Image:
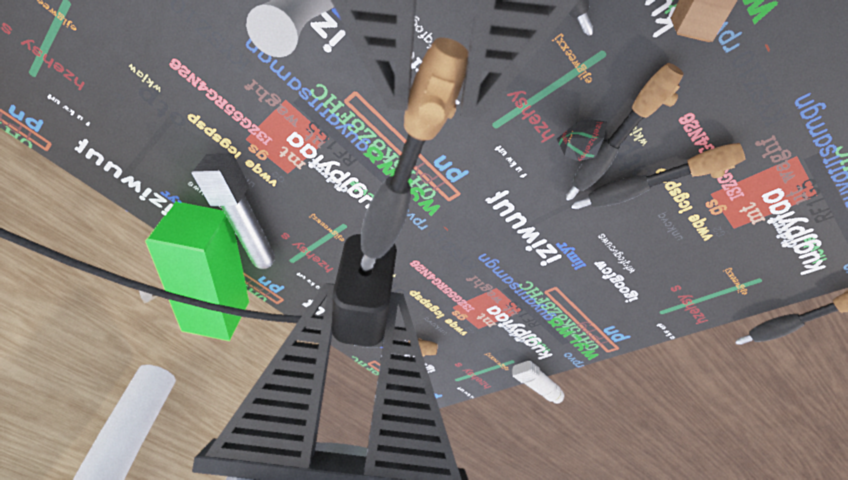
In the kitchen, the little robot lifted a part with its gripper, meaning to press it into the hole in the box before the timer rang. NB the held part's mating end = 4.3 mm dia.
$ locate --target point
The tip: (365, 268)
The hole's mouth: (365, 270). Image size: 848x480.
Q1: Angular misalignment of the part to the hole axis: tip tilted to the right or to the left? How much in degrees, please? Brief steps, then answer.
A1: Tip at (365, 268)
50 mm back along its center line: (405, 166)
If it were straight, that would be at (376, 159)
The difference has a component of 29.8 px to the right
At about 3.47 px/mm, that's 29.8 / 3.47 = 8.6 mm
Its rear end leans asin(8.6 / 50) = 10° that way, so its tip points to the left
Final answer: 10° left

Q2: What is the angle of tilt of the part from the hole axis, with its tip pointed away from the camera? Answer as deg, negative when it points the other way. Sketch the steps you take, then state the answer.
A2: If it were straight, the part would be seen about 39° from end-on
It's seen about 39° from end-on
Its rear end leans 39 - 39 = 0°
Final answer: 0

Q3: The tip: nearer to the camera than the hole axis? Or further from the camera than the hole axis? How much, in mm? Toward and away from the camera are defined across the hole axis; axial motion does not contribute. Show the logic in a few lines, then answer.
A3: Tip at (365, 268), hole at (365, 270)
Gap along the axis ≈ 1.0 mm
Pushed straight in, it lands at (365, 270)
Its miss has a component of 0.4 px further from the camera
Scale that way ≈ 2.16 px/mm
Offset = 0.4 / 2.16 = 0.2 mm
Final answer: 0.2 mm further
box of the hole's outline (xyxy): [358, 265, 372, 276]
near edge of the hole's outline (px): (364, 276)
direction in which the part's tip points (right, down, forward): [-0.31, 0.63, 0.71]
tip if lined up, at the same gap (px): (365, 269)
